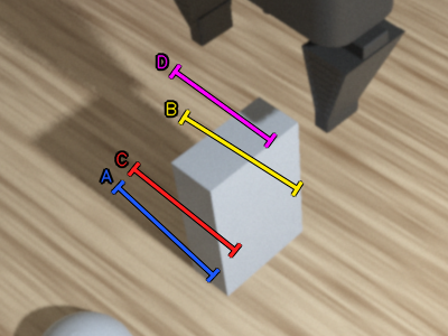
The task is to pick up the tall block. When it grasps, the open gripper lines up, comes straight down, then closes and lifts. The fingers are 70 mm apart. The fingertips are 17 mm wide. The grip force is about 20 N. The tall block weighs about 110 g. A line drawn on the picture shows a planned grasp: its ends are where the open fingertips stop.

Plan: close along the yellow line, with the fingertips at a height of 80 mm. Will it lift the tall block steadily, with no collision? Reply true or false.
true
